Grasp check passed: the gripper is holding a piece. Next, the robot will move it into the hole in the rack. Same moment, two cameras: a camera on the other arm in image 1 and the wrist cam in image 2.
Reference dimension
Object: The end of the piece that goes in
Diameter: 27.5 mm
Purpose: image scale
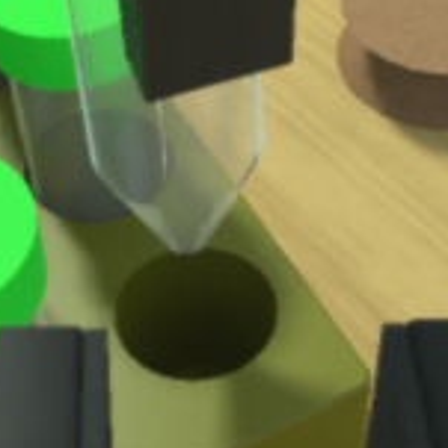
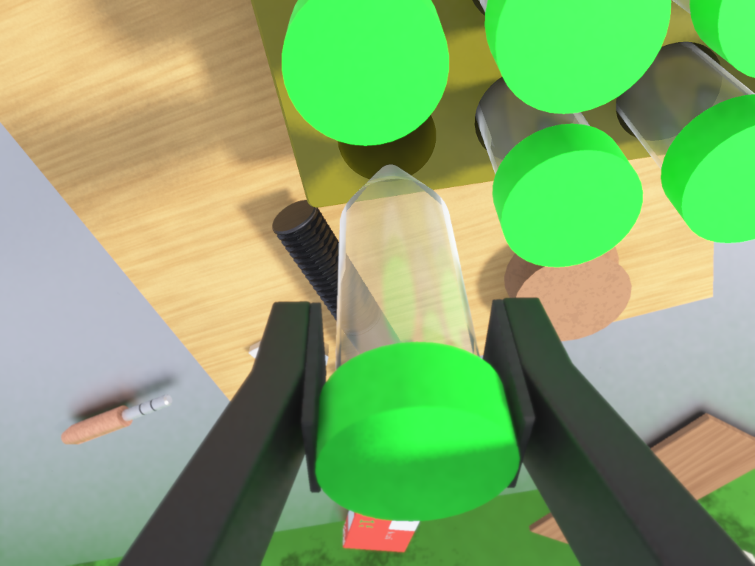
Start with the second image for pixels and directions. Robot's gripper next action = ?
It's lined up and straight, so guide it straight in.
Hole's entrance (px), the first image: [195, 312]
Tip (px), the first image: [186, 238]
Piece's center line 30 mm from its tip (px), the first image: [174, 119]
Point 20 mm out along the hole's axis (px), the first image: [189, 246]
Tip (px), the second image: [390, 175]
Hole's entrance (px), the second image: [386, 139]
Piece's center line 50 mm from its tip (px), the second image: [401, 294]
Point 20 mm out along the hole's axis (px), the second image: [389, 172]
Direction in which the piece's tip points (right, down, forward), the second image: [-0.03, -0.65, 0.76]
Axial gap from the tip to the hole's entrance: 22.4 mm
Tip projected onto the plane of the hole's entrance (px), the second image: [386, 138]
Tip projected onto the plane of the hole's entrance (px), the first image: [194, 312]
